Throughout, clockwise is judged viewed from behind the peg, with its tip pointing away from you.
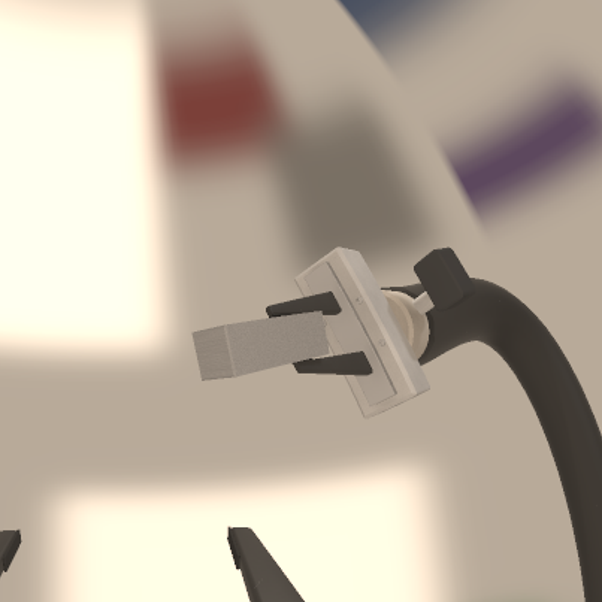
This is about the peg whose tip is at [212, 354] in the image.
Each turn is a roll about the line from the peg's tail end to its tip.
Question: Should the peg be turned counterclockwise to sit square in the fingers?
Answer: no
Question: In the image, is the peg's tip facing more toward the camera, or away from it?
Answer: toward
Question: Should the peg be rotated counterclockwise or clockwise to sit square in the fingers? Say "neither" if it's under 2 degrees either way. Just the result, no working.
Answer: clockwise
